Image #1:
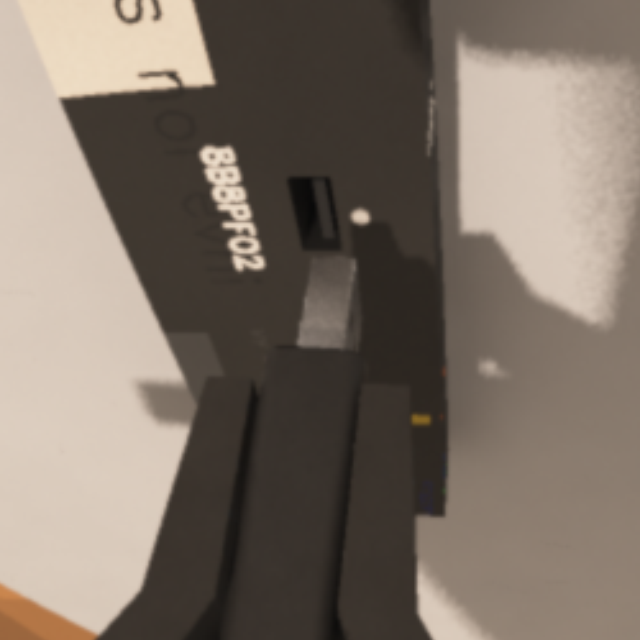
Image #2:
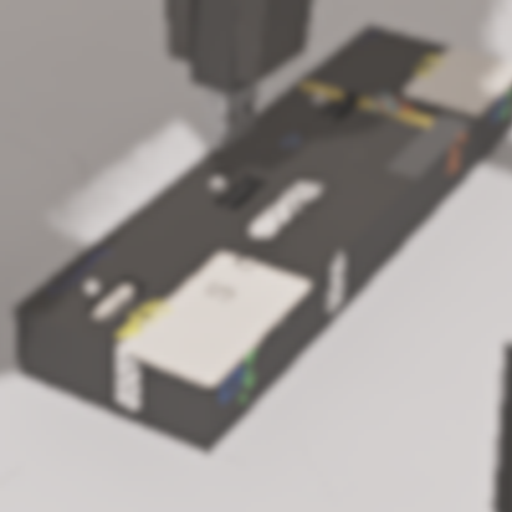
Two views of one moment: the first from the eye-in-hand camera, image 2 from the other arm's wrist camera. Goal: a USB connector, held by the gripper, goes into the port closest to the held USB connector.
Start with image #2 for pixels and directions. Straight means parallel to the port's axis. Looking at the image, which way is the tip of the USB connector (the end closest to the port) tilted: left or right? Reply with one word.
left
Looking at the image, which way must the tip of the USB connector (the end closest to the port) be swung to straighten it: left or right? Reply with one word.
right
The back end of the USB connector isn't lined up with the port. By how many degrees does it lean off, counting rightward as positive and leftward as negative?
+5°
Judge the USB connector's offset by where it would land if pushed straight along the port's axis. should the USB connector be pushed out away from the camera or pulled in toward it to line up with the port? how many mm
pulled in toward the camera, 2.1 mm
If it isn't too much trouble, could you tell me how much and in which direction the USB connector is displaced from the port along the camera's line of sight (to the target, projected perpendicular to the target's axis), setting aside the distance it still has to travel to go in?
2.1 mm away from the camera
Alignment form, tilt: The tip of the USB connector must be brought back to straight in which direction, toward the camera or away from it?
The tip must be brought back 5° away from the camera.
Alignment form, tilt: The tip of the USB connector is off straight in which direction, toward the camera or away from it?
The tip is off straight by 5° toward the camera.
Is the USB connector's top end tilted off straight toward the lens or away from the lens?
Away from the lens, 5 degrees.
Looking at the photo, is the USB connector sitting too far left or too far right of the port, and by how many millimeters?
Too far left, 3.1 mm
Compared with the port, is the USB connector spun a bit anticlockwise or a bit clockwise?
clockwise
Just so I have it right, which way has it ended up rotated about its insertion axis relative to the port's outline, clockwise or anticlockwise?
Clockwise
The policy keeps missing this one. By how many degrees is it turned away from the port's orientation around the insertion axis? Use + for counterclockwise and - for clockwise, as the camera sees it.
-3°
